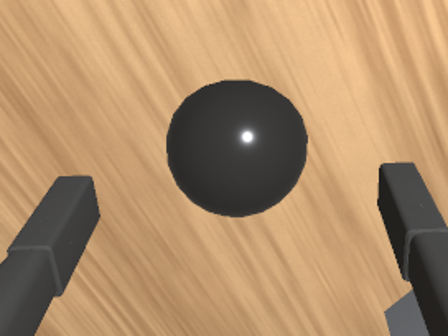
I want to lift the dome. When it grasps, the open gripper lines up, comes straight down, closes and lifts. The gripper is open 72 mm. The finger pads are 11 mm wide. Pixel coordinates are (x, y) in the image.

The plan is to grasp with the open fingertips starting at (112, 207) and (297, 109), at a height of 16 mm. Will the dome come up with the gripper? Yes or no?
No
